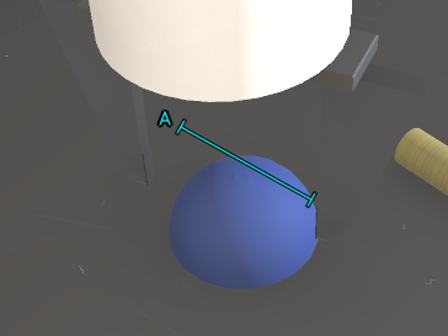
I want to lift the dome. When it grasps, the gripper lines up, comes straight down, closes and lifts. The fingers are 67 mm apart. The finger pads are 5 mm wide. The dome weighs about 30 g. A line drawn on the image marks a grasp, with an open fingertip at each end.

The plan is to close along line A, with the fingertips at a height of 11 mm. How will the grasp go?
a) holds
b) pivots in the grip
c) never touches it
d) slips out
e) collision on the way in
e
